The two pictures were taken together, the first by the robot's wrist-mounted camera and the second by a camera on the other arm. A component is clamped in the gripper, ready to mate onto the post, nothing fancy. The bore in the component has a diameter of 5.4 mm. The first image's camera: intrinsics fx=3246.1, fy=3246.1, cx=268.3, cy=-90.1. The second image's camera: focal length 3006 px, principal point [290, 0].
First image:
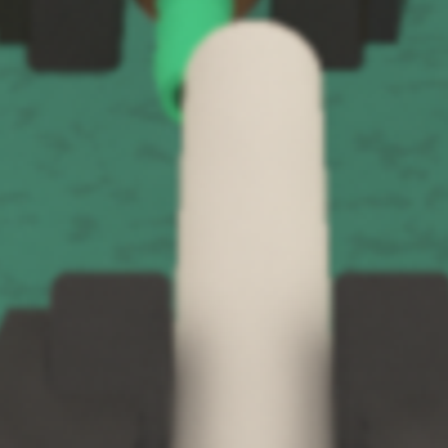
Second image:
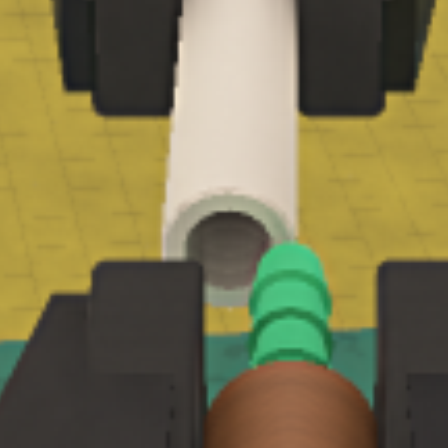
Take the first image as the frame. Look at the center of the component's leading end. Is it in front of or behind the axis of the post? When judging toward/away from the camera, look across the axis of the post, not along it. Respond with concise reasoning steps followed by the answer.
The first image: leading end at [252, 79], post at [192, 97]
The second image: leading end at [228, 250], post at [290, 271]
Let g be the gap along the axis, d the offset away from the first image's camera, and s the offset to the right in the first image
s ≈ 3.7 mm
In the first image it looks -1.2 mm out along the axis: 0.45 g + 0.89 d - 0.02 s = -1.2
In the second image it looks 1.3 mm out along the axis: 0.48 g - 0.88 d - 0.02 s = 1.3
Solving: g = 0.3 mm, d = -1.4 mm
Answer: in front
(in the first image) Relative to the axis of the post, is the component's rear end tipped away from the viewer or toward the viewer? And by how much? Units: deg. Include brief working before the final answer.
Leading end at [252, 79]
30 mm back along its center line: [252, 341]
If it were straight, that would be at [253, 332]
The difference has a component of 8.7 px away from the viewer
At about 16.16 px/mm, that's 8.7 / 16.16 = 0.5 mm
Its rear end leans asin(0.5 / 30) = 1° that way, so its leading end points toward the viewer
Answer: away, 1 degree
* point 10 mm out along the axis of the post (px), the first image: [189, 174]
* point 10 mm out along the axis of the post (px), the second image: [290, 195]
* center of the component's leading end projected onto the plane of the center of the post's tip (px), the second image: [228, 252]
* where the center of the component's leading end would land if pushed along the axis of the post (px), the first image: [252, 77]
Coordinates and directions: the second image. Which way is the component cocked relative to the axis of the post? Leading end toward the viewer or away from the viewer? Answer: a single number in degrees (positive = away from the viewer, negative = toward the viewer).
-1
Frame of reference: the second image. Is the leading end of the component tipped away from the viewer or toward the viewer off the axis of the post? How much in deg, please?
toward, 1 degree
